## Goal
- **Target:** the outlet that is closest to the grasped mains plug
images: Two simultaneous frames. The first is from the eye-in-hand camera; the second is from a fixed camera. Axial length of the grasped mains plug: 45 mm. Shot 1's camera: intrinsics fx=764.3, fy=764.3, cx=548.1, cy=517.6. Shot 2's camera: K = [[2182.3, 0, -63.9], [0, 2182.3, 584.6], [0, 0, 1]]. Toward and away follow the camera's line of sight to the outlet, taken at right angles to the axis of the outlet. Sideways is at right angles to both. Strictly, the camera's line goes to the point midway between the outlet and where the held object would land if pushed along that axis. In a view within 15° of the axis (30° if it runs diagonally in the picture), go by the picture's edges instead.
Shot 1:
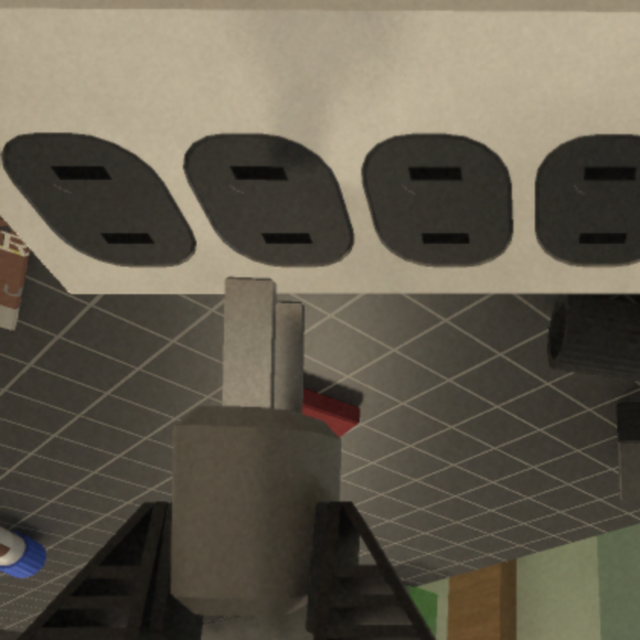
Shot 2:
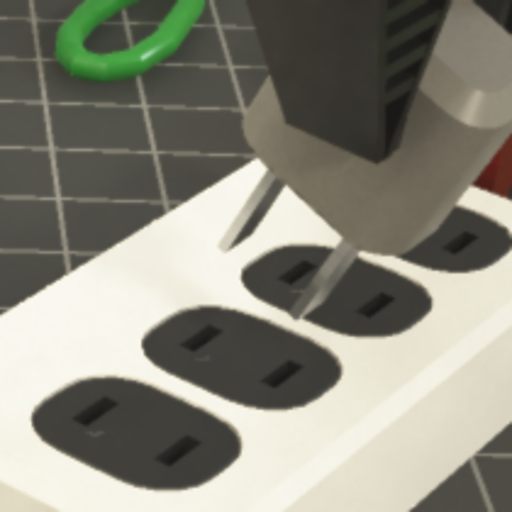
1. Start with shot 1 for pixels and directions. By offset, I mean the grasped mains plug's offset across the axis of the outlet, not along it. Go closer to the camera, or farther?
Closer.

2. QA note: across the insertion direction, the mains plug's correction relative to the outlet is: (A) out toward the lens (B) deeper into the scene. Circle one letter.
A

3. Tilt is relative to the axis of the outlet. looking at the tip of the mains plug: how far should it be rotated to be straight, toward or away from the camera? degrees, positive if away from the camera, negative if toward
+23°

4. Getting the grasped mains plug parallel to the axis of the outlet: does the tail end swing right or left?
left

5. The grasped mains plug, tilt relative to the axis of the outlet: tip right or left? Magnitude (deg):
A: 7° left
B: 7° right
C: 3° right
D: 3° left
A
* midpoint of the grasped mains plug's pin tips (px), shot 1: (267, 290)
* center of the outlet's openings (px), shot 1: (274, 207)
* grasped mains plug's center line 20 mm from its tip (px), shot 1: (264, 432)
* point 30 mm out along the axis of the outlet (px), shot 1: (247, 387)
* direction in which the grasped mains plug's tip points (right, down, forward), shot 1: [0.04, -1.00, -0.04]
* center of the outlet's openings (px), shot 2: (241, 355)
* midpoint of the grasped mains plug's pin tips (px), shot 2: (268, 275)
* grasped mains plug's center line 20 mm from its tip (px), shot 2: (342, 169)
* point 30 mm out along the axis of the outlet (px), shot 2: (274, 149)
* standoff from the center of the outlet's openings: 13.0 mm
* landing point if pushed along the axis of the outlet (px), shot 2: (254, 361)
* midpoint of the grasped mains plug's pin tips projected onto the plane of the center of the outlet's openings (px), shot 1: (278, 218)

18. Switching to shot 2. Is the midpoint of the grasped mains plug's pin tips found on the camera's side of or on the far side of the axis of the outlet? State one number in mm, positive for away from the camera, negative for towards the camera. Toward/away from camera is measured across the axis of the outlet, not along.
-1.0

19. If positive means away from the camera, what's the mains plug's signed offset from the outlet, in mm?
-1.0 mm
